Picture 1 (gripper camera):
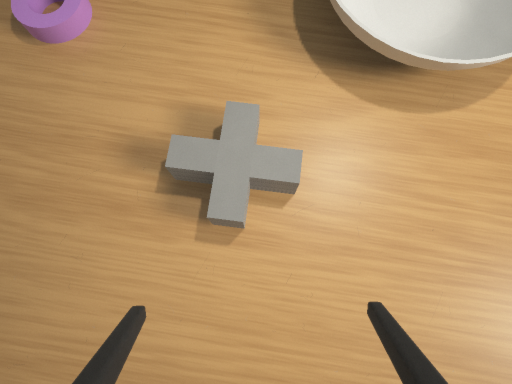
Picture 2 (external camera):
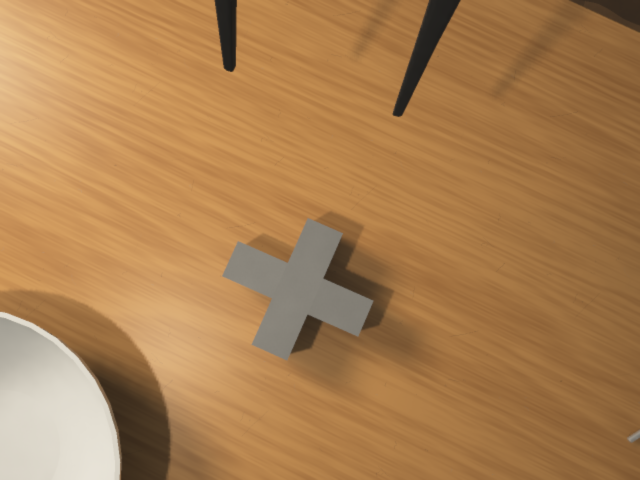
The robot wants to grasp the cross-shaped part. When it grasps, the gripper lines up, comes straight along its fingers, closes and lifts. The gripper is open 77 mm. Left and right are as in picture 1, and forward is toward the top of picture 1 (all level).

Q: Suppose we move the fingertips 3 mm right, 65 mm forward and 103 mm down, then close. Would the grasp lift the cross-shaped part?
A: Yes

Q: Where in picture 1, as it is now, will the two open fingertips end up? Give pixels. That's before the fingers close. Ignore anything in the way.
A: [205, 198] and [315, 196]

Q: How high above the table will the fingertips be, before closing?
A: 26 mm
